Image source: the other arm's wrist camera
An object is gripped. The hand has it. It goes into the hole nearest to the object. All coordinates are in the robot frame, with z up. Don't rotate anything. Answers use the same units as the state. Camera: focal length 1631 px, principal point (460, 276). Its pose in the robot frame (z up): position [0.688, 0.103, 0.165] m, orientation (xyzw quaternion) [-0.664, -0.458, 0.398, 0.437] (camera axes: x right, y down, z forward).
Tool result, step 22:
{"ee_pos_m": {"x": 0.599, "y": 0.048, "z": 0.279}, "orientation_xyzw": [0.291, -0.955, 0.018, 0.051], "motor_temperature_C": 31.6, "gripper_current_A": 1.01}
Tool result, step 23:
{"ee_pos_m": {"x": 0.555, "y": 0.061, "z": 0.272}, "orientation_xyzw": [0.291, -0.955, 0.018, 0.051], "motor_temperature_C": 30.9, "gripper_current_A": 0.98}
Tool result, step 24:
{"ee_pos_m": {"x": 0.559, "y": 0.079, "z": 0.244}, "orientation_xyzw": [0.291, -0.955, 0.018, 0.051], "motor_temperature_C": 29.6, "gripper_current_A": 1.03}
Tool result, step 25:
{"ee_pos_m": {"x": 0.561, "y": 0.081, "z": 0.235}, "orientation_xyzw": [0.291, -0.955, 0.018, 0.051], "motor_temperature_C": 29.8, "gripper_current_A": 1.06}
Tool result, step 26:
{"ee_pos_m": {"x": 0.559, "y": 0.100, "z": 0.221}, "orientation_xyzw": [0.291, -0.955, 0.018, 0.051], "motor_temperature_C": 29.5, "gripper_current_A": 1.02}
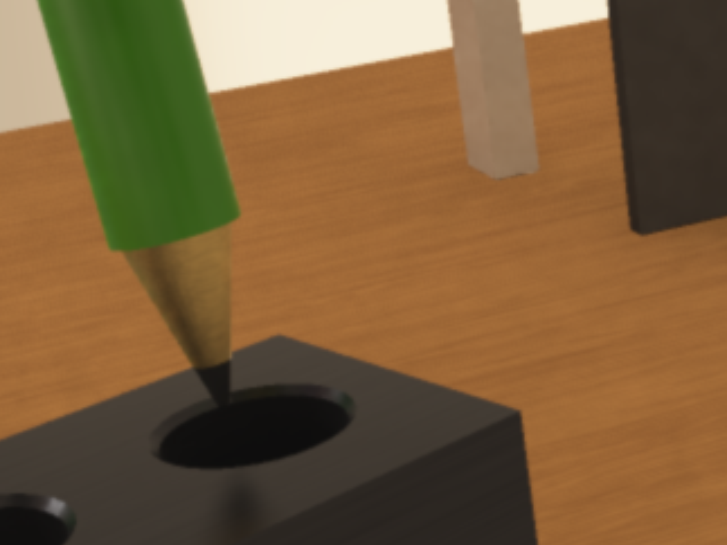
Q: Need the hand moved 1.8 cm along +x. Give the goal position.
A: {"x": 0.577, "y": 0.100, "z": 0.221}
